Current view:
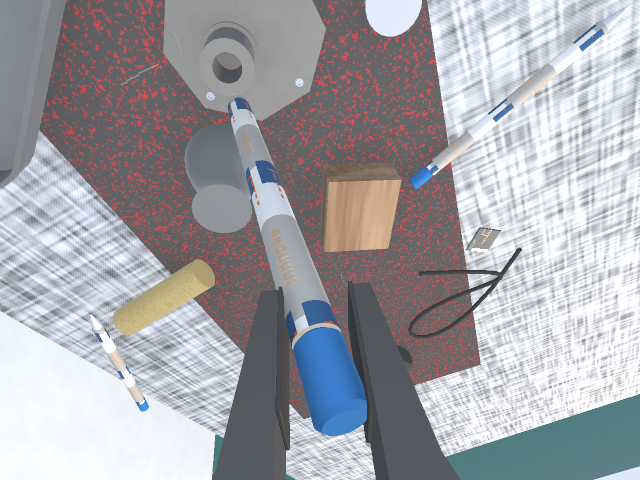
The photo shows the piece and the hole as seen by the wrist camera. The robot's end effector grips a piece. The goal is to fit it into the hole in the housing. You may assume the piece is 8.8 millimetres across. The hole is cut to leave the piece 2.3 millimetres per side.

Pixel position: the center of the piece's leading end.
[234, 94]
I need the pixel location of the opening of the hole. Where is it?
[227, 68]
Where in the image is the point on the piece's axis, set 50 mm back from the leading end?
[250, 141]
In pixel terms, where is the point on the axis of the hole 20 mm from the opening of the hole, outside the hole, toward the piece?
[224, 81]
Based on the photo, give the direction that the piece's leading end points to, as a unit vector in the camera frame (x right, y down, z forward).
[-0.27, -0.61, 0.74]
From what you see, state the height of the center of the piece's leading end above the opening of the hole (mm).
20 mm
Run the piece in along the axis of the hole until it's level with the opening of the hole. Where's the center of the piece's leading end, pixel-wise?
[236, 80]
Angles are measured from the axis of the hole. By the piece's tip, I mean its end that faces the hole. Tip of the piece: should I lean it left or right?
Right.
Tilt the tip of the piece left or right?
Right
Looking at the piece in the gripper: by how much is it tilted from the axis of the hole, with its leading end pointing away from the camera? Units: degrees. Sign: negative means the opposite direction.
3
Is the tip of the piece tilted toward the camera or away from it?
away
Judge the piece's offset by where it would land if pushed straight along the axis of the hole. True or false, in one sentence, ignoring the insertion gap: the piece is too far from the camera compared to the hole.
True, it is too far from the camera.
